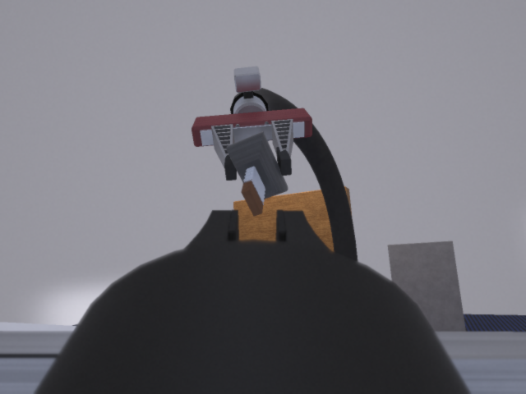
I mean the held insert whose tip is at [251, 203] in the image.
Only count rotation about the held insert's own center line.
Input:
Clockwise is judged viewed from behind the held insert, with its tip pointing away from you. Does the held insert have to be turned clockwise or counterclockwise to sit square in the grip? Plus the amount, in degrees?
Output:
20° counterclockwise
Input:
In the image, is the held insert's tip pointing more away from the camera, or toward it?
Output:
toward
